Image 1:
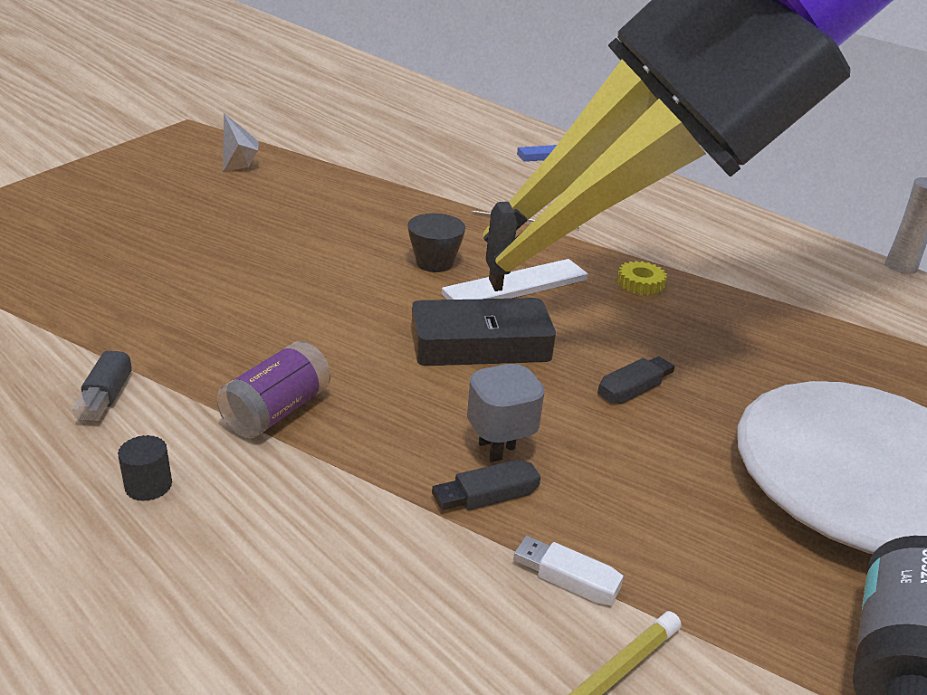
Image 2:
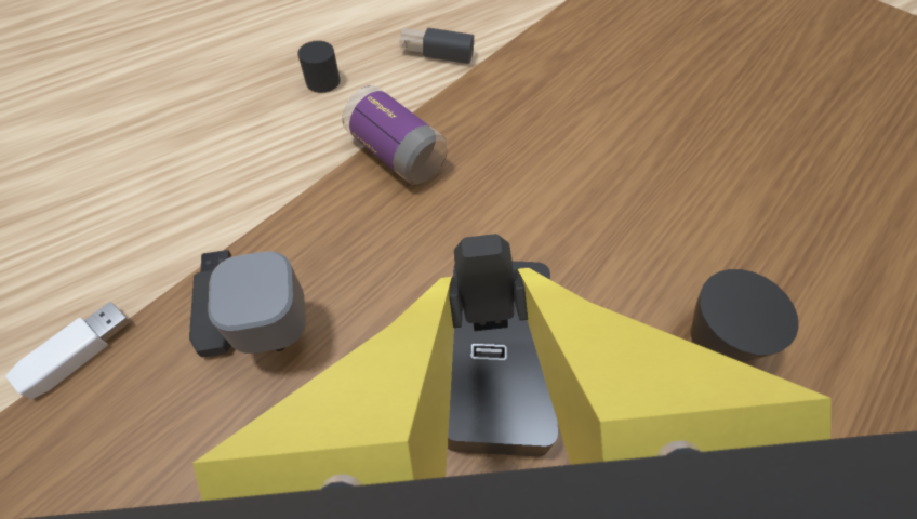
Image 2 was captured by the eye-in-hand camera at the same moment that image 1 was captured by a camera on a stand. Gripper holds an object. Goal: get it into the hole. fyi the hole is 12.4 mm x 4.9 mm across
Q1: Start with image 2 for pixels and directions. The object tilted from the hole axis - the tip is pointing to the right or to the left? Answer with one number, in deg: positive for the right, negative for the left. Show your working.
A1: Tip at [490, 324]
30 mm back along its center line: [485, 280]
If it were straight, that would be at [497, 281]
The difference has a component of 11.6 px to the left
At about 3.31 px/mm, that's 11.6 / 3.31 = 3.5 mm
Its top leans asin(3.5 / 30) = 7° that way, so its tip points to the right
Answer: 7
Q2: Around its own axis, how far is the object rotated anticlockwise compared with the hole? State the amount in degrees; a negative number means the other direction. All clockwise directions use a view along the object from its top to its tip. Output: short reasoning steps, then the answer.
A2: Across its tip, its midline runs from [473, 325] to [507, 322]
Matched to the hole, that would run from [473, 324] to [507, 324]
So it's rolled about 7° anticlockwise
Answer: 7
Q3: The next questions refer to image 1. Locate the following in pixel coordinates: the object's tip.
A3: [495, 284]
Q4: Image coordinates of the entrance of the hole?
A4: [491, 322]
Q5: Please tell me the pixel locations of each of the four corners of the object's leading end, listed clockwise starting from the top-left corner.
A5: [488, 278], [496, 277], [502, 290], [494, 291]
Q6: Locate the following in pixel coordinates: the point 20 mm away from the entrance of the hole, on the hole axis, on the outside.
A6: [494, 291]
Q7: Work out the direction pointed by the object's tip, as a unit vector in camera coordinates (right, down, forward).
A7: [-0.08, 0.76, 0.65]
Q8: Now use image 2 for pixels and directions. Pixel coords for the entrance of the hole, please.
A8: [488, 351]
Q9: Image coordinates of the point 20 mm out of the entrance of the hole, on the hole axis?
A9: [492, 330]
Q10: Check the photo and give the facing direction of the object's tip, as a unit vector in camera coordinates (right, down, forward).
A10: [0.10, 0.54, 0.84]
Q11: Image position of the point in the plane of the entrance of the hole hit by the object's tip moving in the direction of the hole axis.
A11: [486, 351]
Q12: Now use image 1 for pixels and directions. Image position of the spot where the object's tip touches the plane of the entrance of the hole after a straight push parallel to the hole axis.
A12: [491, 323]
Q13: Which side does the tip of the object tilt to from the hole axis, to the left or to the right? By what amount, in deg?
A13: left, 1 degree
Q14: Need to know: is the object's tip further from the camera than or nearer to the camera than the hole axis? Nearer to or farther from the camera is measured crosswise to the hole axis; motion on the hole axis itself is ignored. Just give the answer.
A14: nearer
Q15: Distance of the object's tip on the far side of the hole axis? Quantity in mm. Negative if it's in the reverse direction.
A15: -1.0
